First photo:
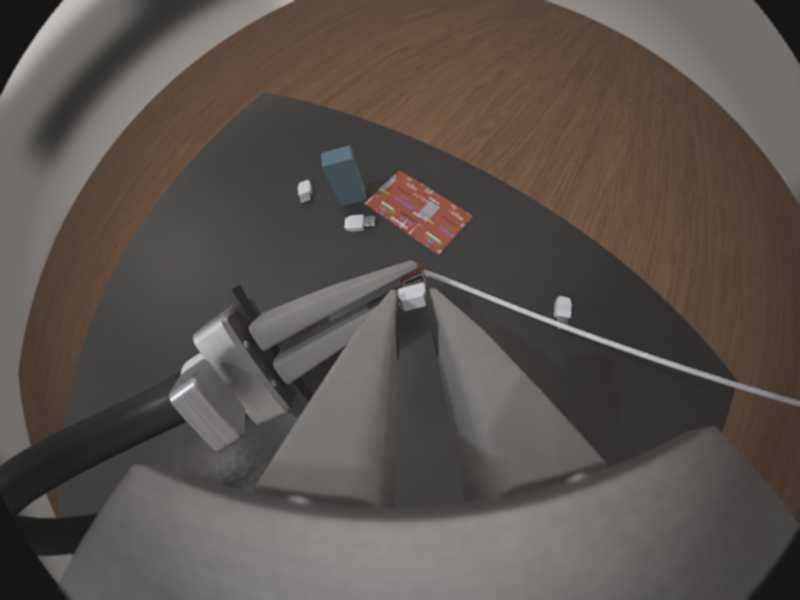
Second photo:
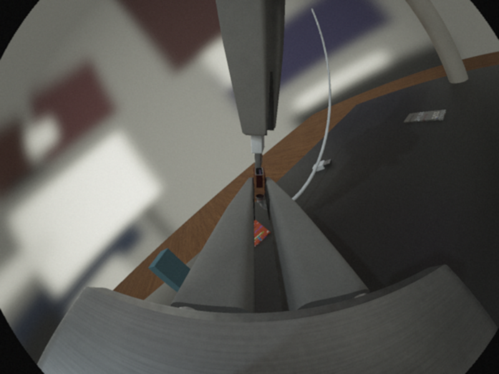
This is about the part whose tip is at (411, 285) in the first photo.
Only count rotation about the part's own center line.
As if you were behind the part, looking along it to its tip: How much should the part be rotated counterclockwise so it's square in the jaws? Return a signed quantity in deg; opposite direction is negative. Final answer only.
-12.6
